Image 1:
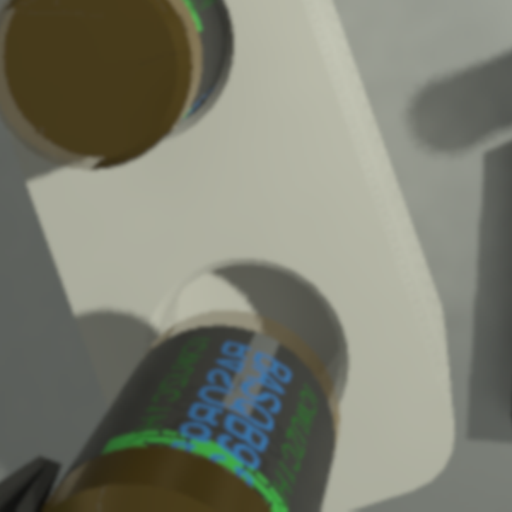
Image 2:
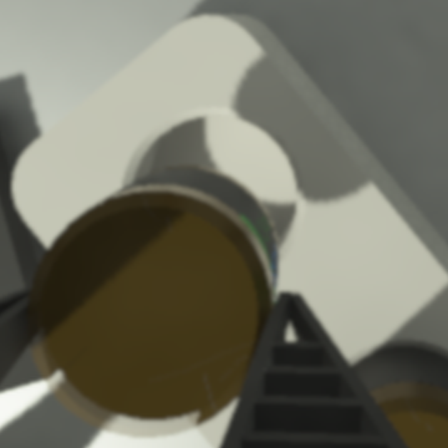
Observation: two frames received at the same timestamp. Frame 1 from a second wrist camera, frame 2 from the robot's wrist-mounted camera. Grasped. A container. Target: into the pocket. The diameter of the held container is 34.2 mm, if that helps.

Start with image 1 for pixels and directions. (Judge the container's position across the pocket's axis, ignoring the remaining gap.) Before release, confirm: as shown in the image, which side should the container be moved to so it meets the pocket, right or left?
Left

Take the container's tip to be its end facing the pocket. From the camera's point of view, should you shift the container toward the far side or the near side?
The far side

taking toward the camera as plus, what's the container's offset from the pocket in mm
+6 mm

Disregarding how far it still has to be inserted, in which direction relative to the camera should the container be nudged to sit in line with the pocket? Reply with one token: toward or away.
away

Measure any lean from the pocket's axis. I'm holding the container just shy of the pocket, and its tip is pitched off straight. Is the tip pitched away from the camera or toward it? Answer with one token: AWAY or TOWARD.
TOWARD

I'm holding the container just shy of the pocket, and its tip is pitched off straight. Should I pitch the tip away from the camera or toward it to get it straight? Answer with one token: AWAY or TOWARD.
AWAY

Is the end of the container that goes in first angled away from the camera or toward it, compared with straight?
toward

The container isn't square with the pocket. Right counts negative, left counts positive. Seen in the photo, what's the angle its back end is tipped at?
3°

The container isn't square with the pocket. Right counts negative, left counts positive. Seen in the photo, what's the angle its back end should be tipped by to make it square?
-3°
